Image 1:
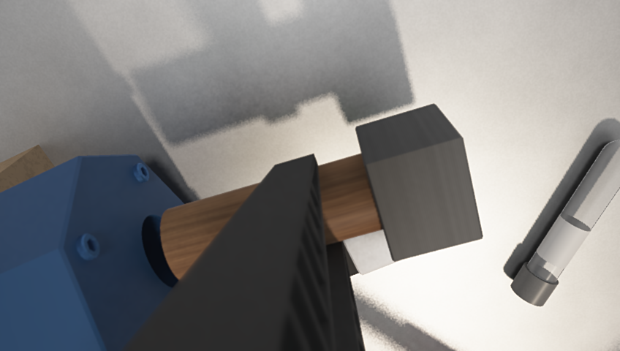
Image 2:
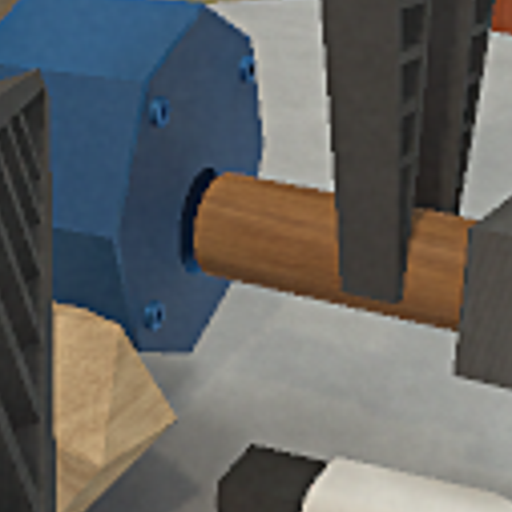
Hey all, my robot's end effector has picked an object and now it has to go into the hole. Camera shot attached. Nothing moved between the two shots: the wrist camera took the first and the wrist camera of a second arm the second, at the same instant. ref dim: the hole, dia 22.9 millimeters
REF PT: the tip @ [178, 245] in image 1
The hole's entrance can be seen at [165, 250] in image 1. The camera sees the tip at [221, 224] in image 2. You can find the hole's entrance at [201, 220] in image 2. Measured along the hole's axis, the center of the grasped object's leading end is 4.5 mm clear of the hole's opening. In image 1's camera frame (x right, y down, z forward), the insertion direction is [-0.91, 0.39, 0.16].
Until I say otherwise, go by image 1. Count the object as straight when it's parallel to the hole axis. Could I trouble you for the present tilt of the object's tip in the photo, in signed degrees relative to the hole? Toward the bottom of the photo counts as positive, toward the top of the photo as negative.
-7.0°

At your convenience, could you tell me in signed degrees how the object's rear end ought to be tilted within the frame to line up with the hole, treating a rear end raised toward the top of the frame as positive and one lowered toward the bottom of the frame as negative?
+7.0°

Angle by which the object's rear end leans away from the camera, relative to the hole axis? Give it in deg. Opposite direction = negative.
2.1
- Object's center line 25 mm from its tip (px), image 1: [259, 222]
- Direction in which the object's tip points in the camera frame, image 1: [-0.95, 0.27, 0.12]
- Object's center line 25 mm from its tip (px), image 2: [329, 246]
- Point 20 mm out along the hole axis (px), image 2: [290, 236]
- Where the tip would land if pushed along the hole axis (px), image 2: [201, 220]
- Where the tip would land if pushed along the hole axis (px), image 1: [165, 250]

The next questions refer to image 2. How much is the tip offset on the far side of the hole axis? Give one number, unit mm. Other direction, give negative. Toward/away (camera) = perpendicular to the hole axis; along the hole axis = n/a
0
